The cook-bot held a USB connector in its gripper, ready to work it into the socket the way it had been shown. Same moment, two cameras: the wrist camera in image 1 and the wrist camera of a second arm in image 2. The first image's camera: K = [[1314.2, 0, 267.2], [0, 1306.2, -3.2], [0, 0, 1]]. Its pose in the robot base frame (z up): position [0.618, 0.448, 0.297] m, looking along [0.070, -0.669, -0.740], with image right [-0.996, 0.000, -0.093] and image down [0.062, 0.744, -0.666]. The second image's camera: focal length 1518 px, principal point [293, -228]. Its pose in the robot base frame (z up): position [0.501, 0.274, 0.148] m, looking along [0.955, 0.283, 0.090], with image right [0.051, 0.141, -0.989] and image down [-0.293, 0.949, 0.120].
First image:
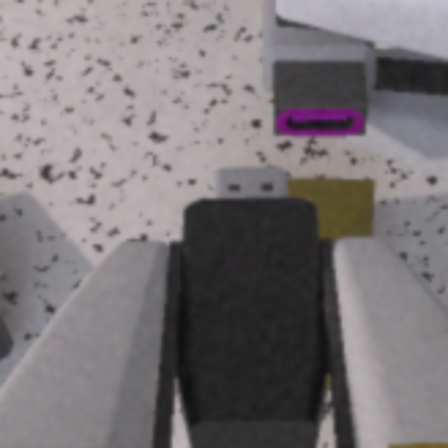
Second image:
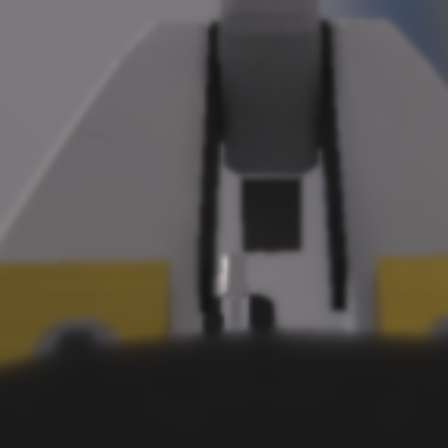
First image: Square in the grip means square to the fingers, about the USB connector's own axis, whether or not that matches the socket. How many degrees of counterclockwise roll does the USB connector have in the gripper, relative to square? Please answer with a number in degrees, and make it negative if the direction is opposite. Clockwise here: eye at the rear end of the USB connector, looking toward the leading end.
1

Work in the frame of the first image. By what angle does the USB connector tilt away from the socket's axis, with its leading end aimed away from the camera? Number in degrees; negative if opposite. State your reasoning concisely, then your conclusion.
If it were straight, the USB connector would be seen about 48° from end-on
It's seen about 48° from end-on
Its rear end leans 48 - 48 = 0°
Answer: 0

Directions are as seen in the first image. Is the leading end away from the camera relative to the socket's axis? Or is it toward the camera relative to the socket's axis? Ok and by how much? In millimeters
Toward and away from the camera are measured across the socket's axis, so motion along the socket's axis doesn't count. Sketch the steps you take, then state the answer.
The first image: leading end at [250, 173], socket at [320, 122]
The second image: leading end at [235, 273], socket at [271, 218]
Let g be the gap along the axis, d the offset away from the first image's camera, and s the offset to the right in the first image
s ≈ -8.2 mm
In the first image it looks 5.6 mm out along the axis: 0.72 g + 0.7 d + 0.02 s = 5.6
In the second image it looks -3.7 mm across the axis (right is positive): 1.0 d + 0.01 s = -3.7
Solving: g = 11.5 mm, d = -3.6 mm
Answer: toward, 3.6 mm

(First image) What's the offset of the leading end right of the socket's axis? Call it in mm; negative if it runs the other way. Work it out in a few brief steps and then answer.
Leading end at [250, 173], socket at [320, 122]
Gap along the axis ≈ 11.6 mm
Pushed straight in, it lands at [252, 101]
Its miss has a component of 67.5 px left
Scale that way ≈ 8.27 px/mm
Offset = 67.5 / 8.27 = 8.2 mm
Answer: -8.2

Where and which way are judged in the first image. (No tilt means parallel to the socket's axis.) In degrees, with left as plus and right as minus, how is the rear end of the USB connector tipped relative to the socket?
-2°

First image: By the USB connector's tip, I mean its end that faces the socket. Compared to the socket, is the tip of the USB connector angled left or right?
Left.
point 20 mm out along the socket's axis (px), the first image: [323, 252]
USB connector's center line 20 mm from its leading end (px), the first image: [252, 319]
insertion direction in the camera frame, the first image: [0.01, -0.65, 0.76]
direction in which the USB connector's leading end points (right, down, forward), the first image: [-0.02, -0.65, 0.76]
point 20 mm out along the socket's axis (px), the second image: [274, 398]
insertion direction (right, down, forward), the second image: [-0.01, -0.96, -0.29]
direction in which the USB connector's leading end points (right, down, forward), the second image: [-0.01, -0.96, -0.26]
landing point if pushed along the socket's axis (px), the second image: [233, 172]

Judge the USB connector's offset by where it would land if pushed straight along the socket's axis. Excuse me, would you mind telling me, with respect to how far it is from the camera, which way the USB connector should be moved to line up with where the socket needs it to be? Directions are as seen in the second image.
Nearer the camera

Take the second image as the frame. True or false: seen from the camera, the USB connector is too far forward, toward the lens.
False
